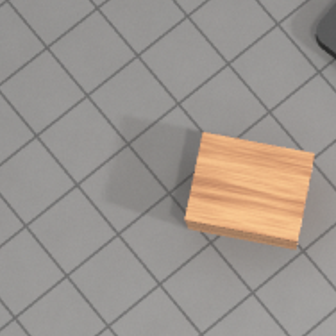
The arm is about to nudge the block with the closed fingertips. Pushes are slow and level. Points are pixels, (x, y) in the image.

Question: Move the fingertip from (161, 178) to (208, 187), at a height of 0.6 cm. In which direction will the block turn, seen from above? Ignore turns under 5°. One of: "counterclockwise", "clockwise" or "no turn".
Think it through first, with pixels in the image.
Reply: In the image, it goes mostly right.
The center of mass is at (250, 192).
The push's line passes through the center of mass.
Pushing right, through the center of mass, slides it with almost no turn.
Answer: no turn
